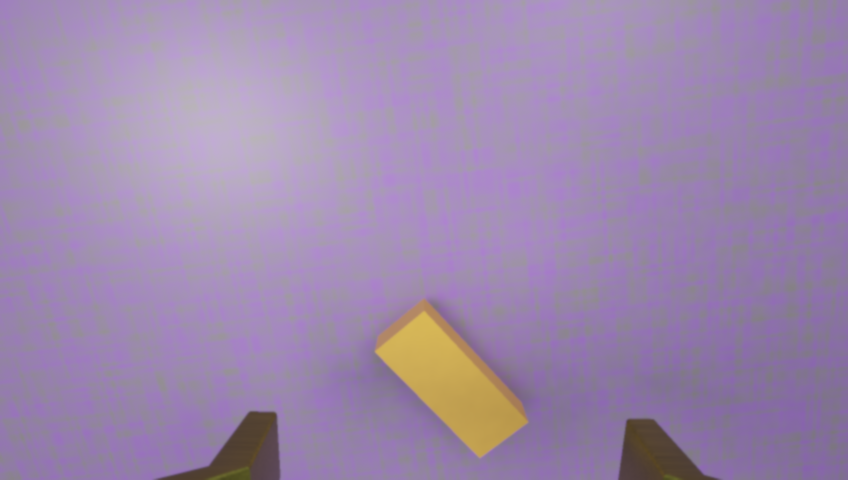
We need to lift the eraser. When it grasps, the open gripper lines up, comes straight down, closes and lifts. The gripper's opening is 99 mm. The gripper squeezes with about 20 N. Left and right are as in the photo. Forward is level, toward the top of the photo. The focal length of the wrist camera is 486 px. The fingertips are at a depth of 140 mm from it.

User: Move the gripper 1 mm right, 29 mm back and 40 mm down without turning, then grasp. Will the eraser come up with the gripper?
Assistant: No.
